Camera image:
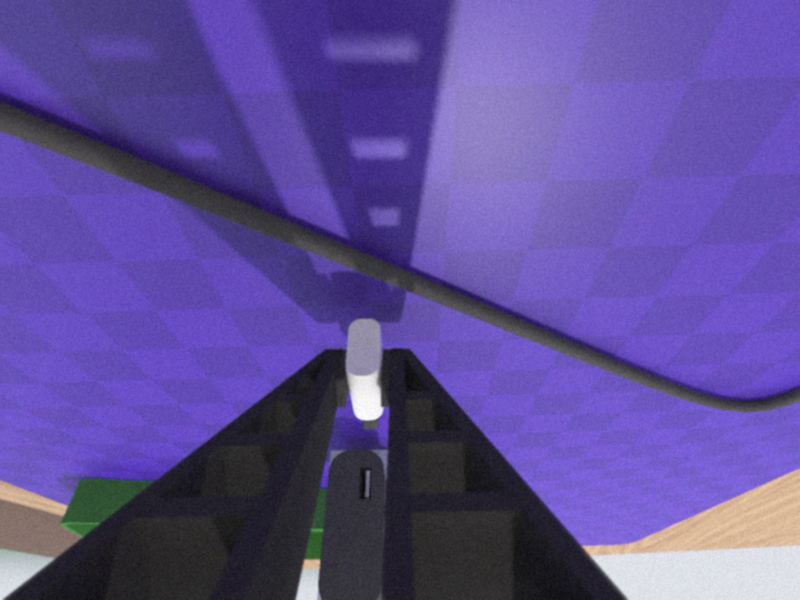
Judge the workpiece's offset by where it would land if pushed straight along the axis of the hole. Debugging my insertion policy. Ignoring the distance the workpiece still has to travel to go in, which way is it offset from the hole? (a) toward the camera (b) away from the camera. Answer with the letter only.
b

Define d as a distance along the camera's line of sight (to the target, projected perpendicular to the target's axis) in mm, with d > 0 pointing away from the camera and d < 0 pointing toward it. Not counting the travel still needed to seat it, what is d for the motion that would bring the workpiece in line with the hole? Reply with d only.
-3

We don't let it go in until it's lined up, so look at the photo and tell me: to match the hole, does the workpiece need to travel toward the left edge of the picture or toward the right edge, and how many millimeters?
Toward the left edge, 6 mm

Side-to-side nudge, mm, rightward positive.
-6 mm

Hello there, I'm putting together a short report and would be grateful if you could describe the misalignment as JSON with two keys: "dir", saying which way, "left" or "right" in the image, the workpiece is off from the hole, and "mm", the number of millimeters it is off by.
{"dir": "right", "mm": 6}
